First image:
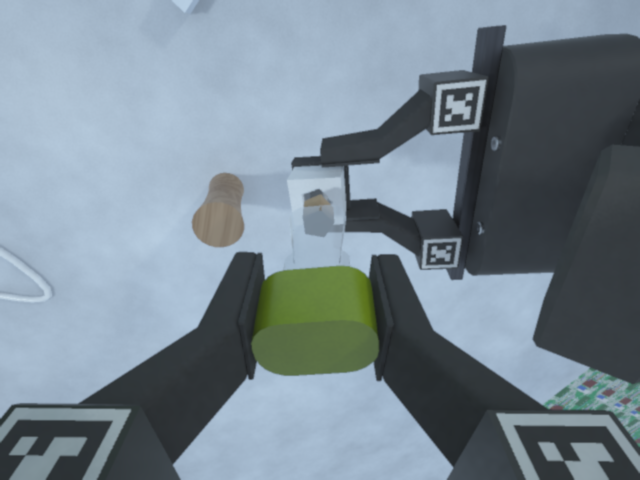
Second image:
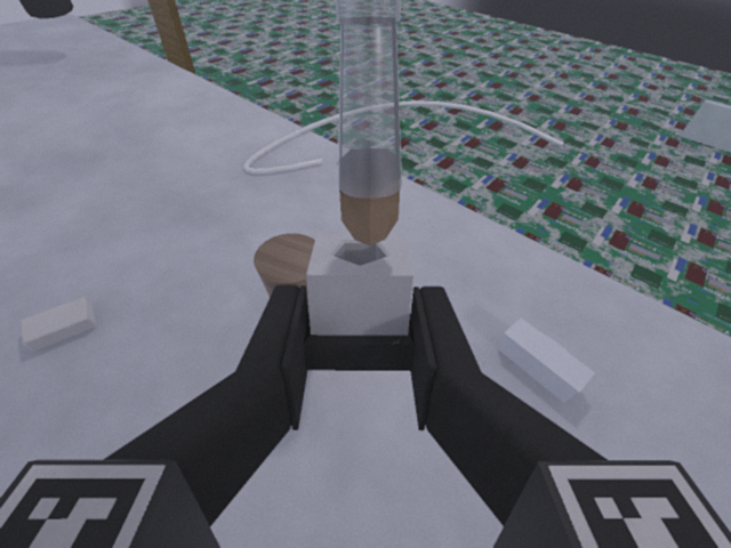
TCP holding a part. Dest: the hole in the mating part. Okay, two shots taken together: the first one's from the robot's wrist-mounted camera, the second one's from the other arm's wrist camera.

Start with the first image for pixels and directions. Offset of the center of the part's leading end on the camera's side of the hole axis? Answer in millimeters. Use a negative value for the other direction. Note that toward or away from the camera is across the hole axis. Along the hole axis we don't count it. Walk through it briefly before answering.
The first image: tip at [317, 202], hole at [316, 202]
The second image: tip at [369, 237], hole at [360, 250]
Let g be the gap along the axis, d the offset away from the first image's camera, and s the offset to the right in the first image
s ≈ 0.6 mm
In the first image it looks -0.4 mm out along the axis: 0.46 g + 0.89 d = -0.4
In the second image it looks 2.7 mm out along the axis: 0.89 g + 0.17 d - 0.42 s = 2.7
Solving: g = 3.8 mm, d = -2.4 mm
Answer: +2.4
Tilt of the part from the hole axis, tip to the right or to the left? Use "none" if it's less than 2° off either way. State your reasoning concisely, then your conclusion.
Tip at [317, 202]
50 mm back along its center line: [316, 295]
If it were straight, that would be at [289, 291]
The difference has a component of 26.3 px to the right
At about 4.05 px/mm, that's 26.3 / 4.05 = 6.5 mm
Its tail end leans asin(6.5 / 50) = 7° that way, so its tip points to the left
Answer: left
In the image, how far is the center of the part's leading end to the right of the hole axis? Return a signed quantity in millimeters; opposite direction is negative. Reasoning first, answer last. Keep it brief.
Tip at [317, 202], hole at [316, 202]
Gap along the axis ≈ 3.7 mm
Pushed straight in, it lands at [319, 198]
Its miss has a component of 1.4 px to the right
Scale that way ≈ 2.57 px/mm
Offset = 1.4 / 2.57 = 0.5 mm
Answer: +0.5
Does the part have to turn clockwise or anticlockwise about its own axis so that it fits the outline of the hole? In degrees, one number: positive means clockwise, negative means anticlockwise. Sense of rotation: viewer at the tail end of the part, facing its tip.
0
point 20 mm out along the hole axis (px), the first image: [307, 228]
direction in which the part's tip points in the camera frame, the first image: [0.00, -0.56, 0.83]
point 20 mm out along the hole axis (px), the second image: [361, 151]
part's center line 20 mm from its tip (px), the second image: [369, 135]
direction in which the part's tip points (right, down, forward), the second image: [0.01, 0.79, 0.61]
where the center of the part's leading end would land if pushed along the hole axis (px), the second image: [369, 253]
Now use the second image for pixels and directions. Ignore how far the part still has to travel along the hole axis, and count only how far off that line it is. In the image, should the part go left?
Yes
